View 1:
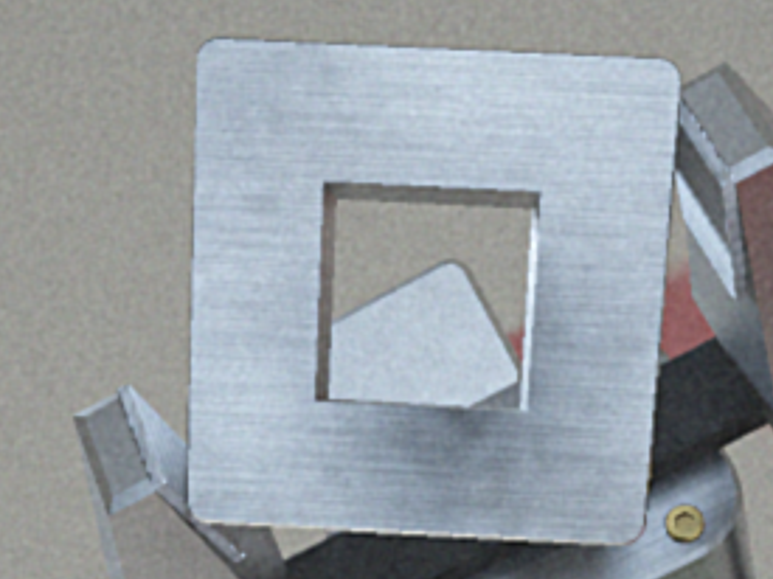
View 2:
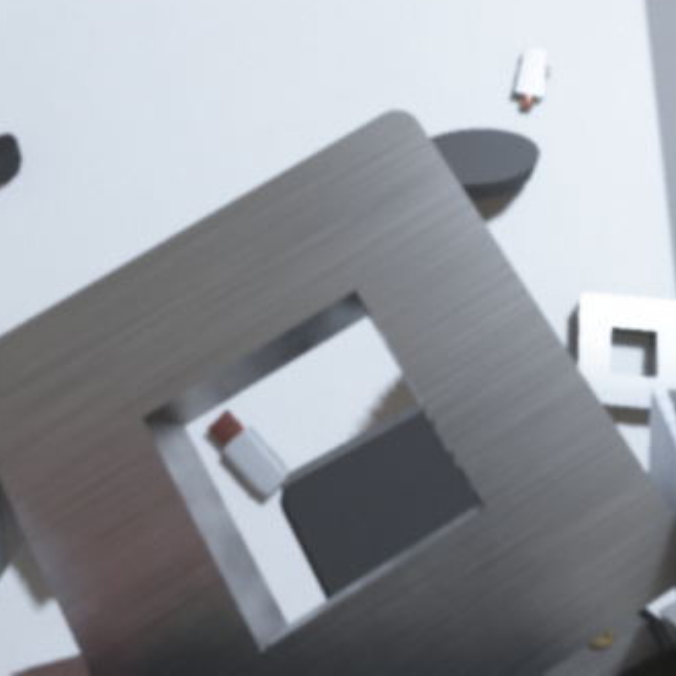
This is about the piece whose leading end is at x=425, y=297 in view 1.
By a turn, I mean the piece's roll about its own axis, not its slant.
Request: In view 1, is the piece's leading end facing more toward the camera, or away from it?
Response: Toward

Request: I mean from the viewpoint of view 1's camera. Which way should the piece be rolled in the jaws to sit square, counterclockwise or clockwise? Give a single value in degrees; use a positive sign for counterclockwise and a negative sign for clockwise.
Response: 30

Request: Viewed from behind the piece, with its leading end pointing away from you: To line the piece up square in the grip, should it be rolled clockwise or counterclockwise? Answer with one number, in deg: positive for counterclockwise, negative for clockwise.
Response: -30

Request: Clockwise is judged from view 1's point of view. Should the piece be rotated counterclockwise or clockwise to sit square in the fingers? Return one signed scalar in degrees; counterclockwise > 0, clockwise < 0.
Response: 30

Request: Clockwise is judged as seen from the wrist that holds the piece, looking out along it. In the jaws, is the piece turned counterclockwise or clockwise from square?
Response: Counterclockwise
